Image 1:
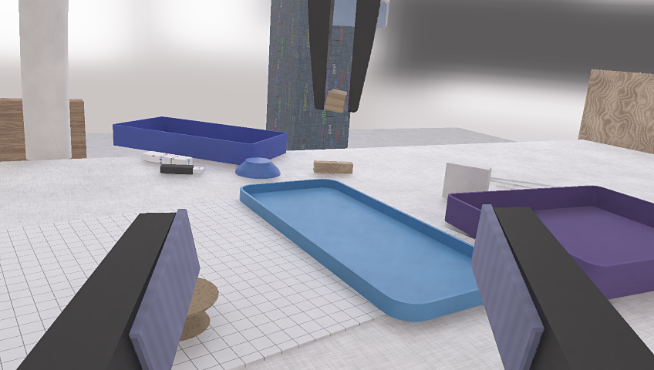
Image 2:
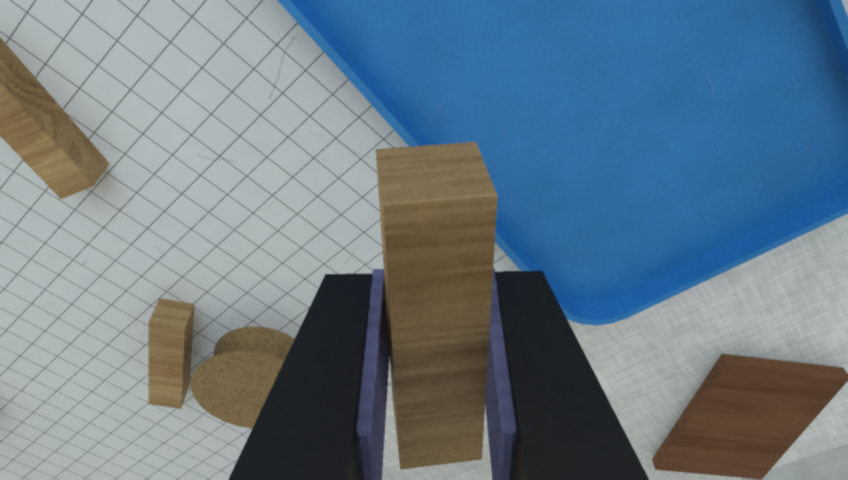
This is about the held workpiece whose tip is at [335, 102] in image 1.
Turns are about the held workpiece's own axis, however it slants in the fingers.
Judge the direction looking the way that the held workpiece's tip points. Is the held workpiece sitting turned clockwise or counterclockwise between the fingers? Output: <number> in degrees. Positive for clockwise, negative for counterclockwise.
-7.3
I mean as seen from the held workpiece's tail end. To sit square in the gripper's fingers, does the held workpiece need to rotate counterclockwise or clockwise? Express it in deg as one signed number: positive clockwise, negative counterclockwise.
7.3
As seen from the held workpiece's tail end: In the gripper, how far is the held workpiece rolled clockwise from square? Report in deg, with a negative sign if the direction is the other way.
-7.3
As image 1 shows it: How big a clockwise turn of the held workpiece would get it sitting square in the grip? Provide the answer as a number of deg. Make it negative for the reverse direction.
-7.3
